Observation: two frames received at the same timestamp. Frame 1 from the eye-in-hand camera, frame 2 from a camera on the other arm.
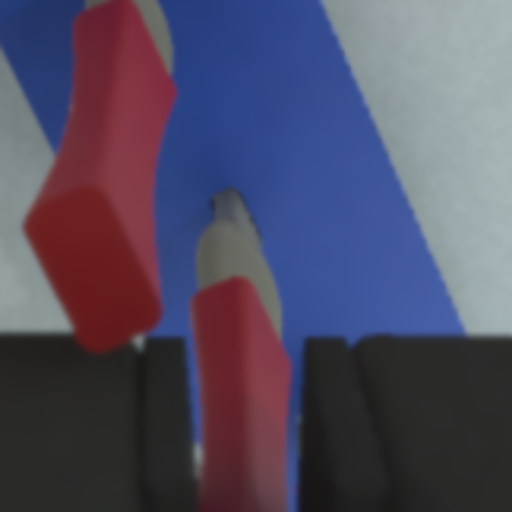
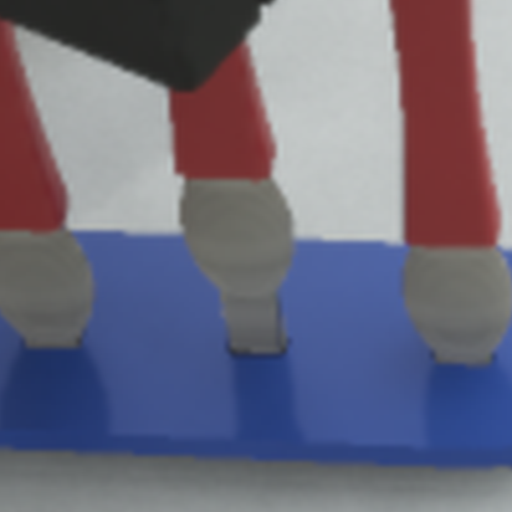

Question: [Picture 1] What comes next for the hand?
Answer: It's lined up and straight, so guide it straight in.
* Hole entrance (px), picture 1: (235, 221)
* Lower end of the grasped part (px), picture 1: (237, 222)
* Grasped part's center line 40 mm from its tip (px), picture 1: (243, 441)
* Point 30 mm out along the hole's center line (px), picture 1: (239, 374)
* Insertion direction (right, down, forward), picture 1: [0.05, -0.43, 0.90]
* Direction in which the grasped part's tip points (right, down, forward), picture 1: [0.05, -0.43, 0.90]
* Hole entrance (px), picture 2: (257, 345)
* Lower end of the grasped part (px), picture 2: (258, 343)
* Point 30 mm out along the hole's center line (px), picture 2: (214, 102)
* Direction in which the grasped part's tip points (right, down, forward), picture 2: [0.01, 0.64, 0.77]
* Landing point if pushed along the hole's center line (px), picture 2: (258, 344)
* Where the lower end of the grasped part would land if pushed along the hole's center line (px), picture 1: (237, 221)

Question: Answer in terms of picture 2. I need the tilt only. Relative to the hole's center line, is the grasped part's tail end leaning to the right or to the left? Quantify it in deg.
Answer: 0.0 degrees
